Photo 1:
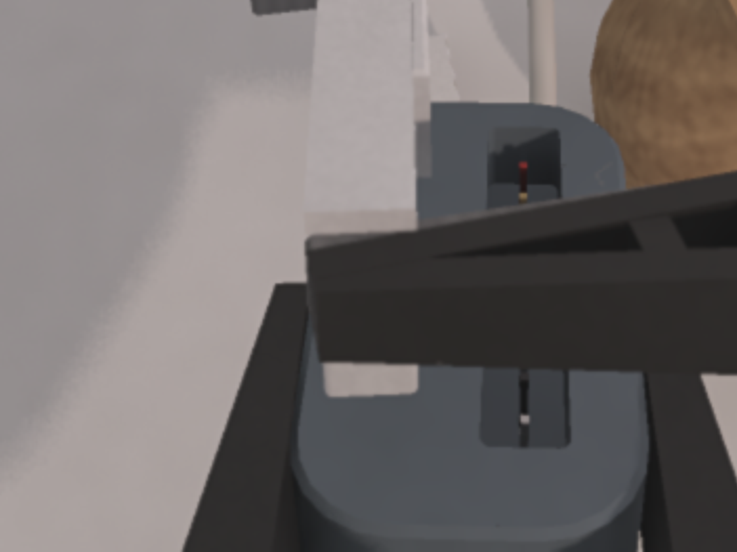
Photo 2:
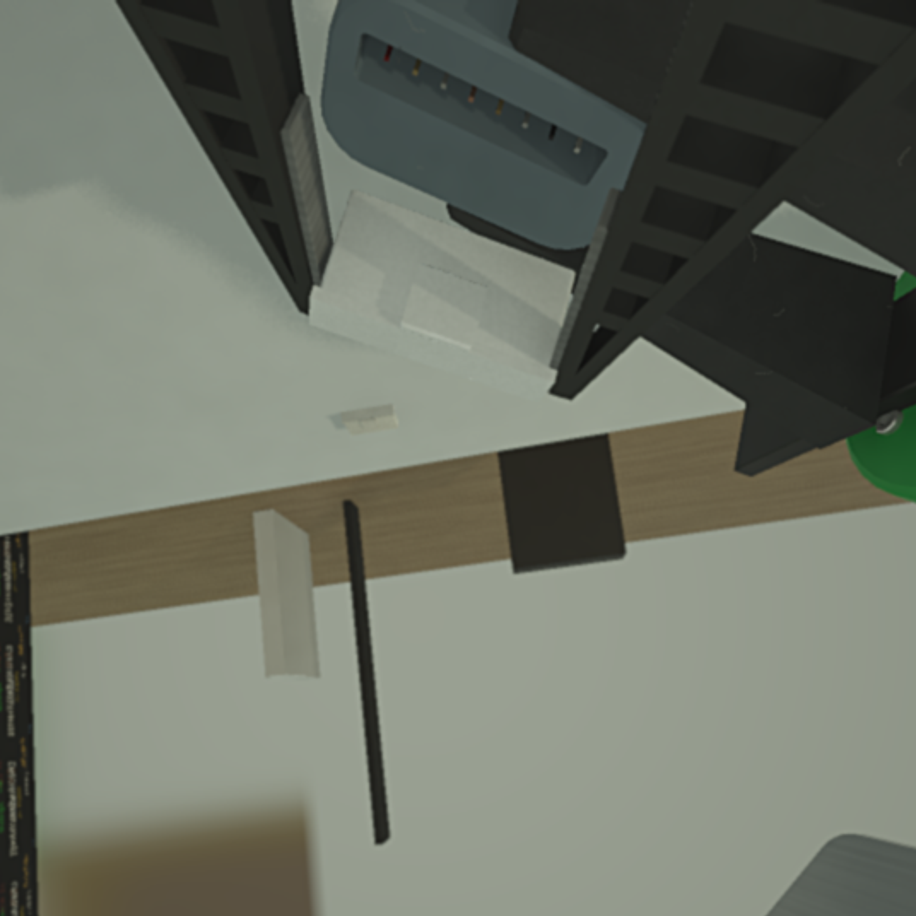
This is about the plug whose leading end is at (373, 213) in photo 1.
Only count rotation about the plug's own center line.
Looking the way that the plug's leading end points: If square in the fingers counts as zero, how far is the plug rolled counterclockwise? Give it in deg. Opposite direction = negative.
-11
